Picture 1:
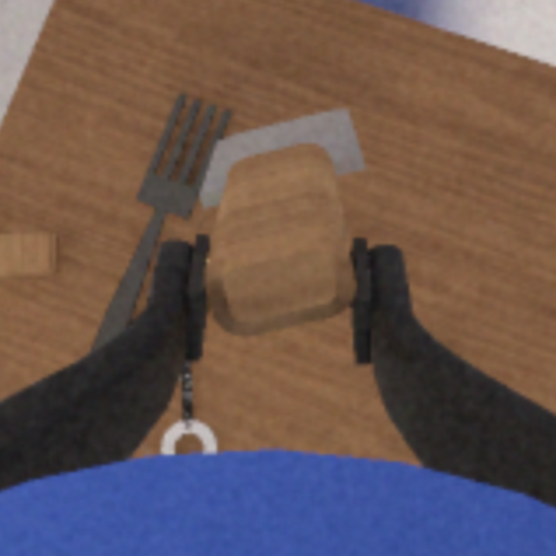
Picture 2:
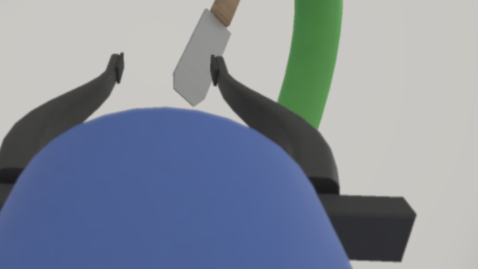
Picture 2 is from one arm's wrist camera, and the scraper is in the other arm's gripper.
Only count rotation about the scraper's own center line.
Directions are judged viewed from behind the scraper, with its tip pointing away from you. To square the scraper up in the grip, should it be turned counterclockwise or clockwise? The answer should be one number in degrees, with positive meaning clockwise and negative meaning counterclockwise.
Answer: 15

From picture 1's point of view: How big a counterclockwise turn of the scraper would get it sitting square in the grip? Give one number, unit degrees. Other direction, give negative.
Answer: -15
